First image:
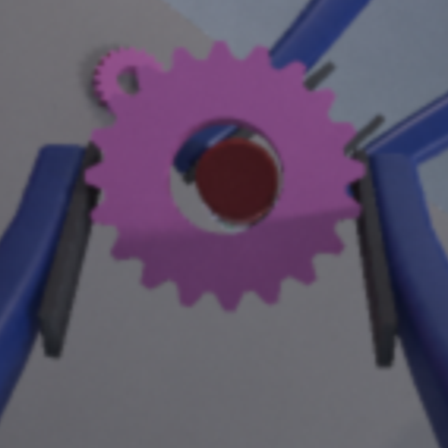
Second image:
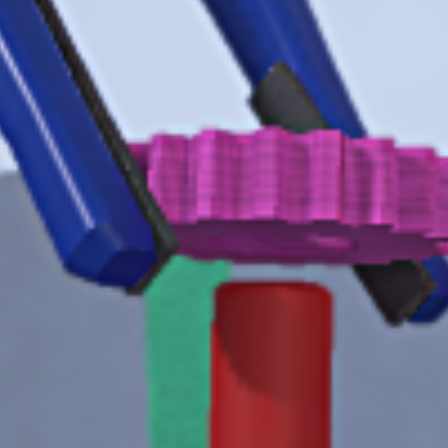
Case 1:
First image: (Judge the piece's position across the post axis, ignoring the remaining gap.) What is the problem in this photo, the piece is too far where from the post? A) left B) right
A

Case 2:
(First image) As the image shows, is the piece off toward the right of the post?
No
